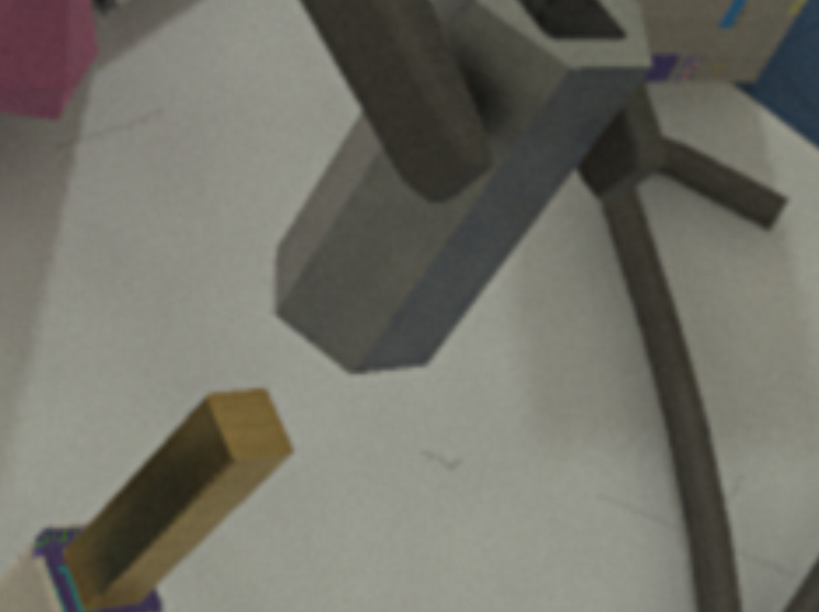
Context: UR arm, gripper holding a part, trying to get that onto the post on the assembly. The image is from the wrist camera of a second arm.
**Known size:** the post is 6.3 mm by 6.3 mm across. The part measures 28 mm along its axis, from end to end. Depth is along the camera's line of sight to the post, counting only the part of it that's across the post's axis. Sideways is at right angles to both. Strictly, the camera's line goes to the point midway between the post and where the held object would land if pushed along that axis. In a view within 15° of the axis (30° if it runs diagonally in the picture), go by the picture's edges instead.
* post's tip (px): (250, 423)
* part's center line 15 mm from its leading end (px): (452, 157)
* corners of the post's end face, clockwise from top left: (204, 393), (266, 387), (296, 453), (234, 461)
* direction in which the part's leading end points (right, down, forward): [-0.33, 0.66, 0.67]
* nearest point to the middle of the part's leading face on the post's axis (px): (406, 264)
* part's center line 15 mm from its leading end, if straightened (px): (473, 180)
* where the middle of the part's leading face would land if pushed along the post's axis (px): (193, 470)
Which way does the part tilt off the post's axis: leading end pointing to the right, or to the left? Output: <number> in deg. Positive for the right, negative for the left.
7.6
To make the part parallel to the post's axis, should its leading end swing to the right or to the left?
left
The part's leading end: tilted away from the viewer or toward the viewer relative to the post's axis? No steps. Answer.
toward
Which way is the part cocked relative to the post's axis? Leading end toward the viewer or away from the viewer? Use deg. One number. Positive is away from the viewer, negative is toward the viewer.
-1.9
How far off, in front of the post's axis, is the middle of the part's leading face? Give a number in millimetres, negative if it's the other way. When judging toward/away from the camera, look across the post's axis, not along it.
8.1
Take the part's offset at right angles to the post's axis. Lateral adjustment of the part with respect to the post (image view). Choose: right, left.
Right
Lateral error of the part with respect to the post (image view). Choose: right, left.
Left
